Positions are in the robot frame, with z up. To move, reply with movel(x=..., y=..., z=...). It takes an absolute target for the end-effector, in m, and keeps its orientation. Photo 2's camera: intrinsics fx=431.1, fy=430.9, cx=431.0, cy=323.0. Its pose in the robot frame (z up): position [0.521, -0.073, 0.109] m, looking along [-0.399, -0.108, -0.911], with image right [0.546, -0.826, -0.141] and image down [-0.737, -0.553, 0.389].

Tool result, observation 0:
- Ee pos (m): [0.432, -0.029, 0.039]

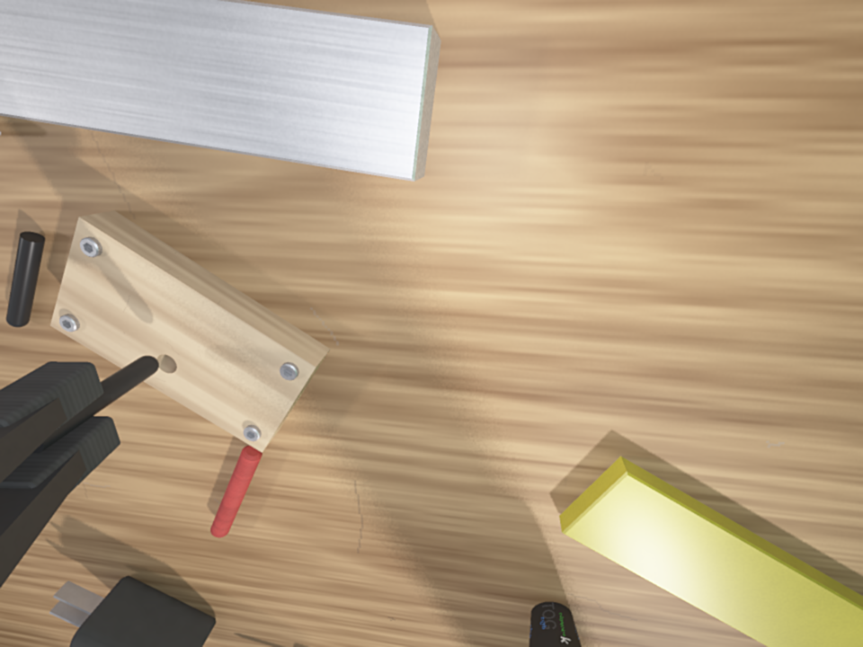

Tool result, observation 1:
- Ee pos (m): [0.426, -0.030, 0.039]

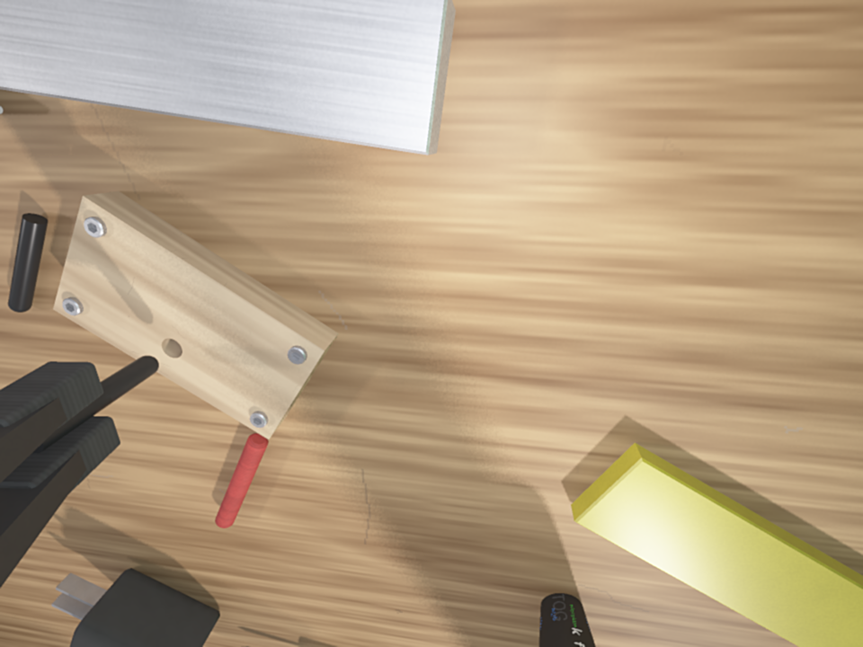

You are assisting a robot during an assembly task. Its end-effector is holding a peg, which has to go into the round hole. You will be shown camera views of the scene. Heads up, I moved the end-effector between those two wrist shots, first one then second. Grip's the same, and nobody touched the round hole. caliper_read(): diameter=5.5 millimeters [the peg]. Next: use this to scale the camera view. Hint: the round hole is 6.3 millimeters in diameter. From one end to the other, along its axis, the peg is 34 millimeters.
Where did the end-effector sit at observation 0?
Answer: [0.432, -0.029, 0.039]
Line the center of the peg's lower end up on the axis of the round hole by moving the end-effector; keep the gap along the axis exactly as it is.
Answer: movel(x=0.426, y=-0.030, z=0.039)
